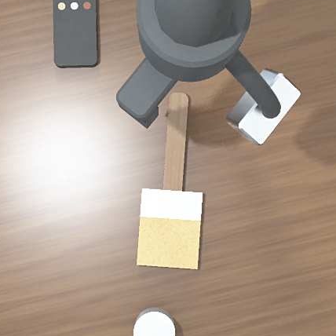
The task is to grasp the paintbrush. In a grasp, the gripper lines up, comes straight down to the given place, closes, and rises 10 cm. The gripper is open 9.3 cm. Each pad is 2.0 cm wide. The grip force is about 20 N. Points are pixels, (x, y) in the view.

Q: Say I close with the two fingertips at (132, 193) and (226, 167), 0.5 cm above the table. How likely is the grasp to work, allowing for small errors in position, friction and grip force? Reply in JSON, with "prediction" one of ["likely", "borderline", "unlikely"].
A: {"prediction": "likely"}
